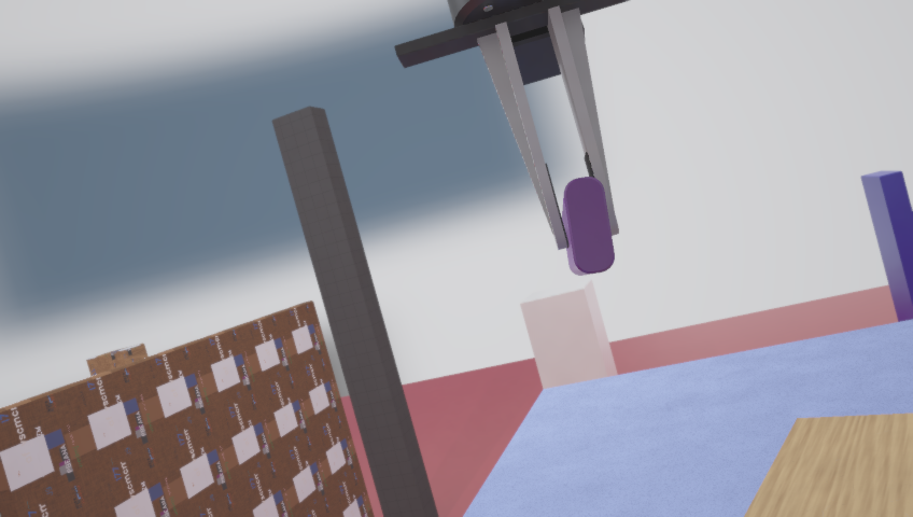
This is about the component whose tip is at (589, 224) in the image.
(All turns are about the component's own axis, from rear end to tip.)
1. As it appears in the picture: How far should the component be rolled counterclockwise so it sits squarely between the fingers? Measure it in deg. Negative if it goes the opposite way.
+6
